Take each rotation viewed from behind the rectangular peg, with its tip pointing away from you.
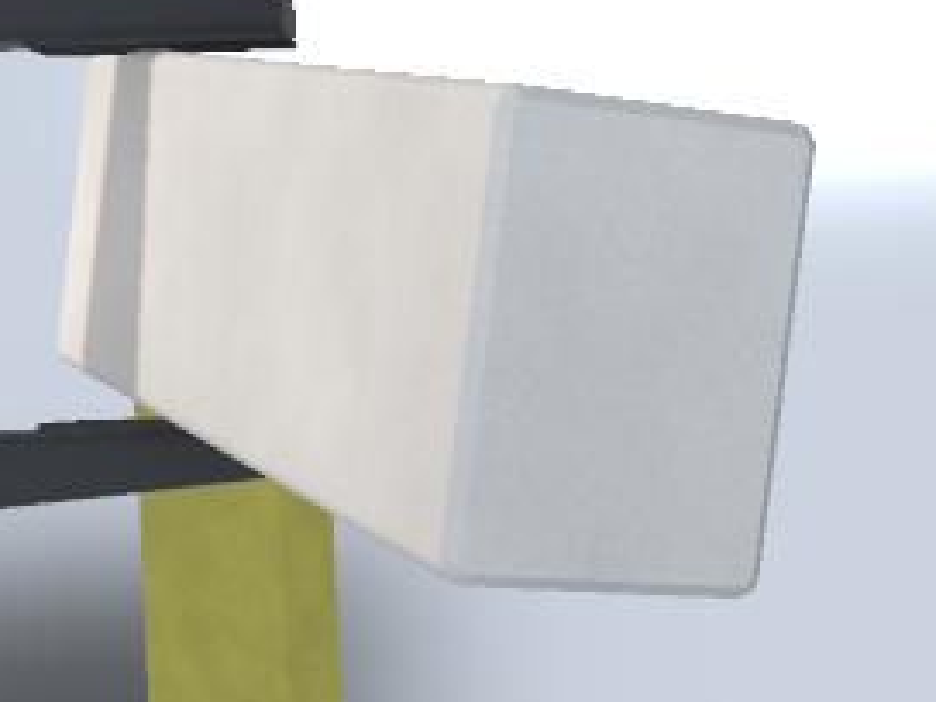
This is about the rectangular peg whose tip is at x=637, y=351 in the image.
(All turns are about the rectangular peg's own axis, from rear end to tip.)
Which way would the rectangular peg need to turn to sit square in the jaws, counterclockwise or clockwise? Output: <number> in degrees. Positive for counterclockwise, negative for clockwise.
-7
